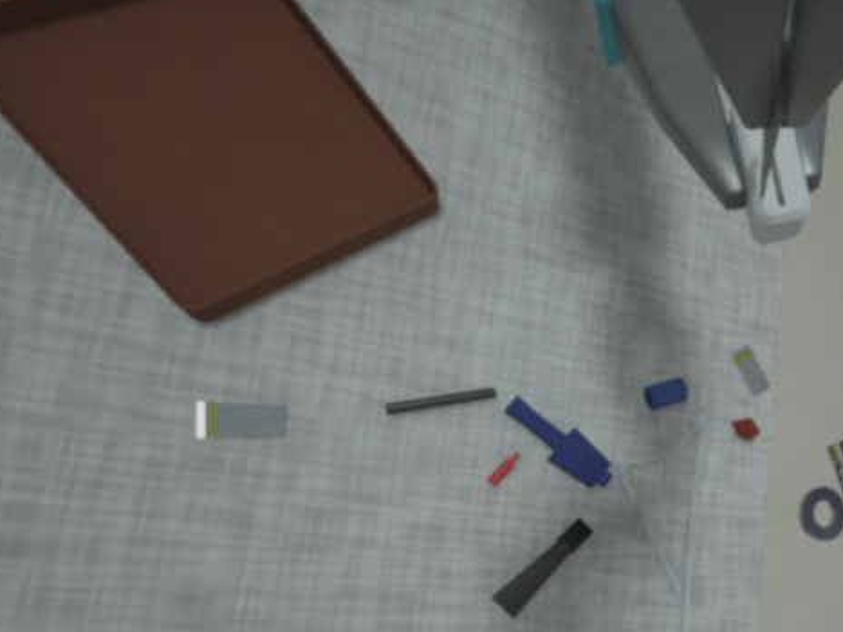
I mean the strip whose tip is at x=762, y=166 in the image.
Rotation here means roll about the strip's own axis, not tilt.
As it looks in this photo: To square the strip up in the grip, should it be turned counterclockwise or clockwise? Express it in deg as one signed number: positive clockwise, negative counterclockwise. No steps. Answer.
-3
